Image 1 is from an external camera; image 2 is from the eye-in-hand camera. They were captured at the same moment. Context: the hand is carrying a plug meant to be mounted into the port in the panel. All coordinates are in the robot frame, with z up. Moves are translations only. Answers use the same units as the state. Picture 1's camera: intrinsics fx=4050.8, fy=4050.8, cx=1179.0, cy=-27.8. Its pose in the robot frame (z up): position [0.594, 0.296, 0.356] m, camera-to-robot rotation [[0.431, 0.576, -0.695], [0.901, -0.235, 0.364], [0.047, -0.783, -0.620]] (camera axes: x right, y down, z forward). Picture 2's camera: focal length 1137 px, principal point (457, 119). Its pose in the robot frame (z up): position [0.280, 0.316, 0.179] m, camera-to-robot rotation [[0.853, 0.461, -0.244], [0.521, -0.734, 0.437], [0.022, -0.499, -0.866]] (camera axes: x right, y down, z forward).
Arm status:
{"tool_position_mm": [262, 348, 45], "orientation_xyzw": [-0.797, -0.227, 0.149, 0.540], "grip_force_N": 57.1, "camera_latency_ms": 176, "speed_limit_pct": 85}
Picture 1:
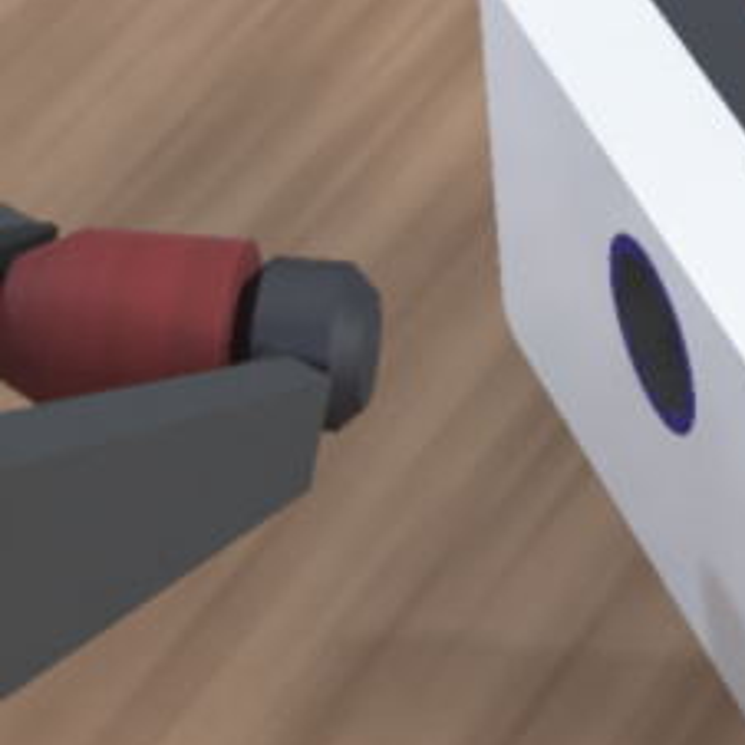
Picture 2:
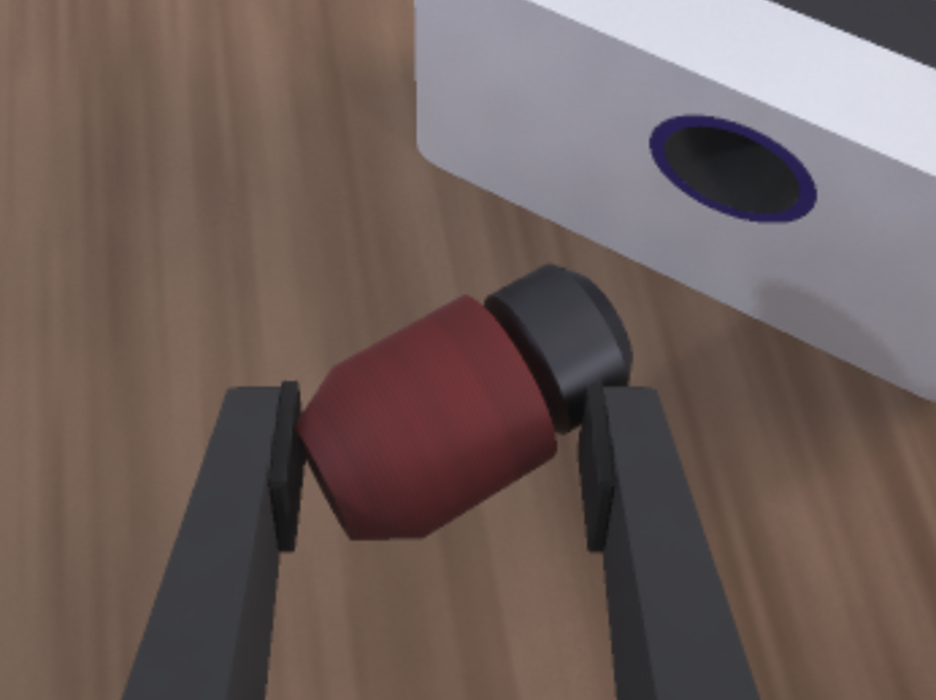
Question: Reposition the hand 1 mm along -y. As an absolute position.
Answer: [262, 347, 45]

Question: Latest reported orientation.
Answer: [-0.797, -0.227, 0.149, 0.540]
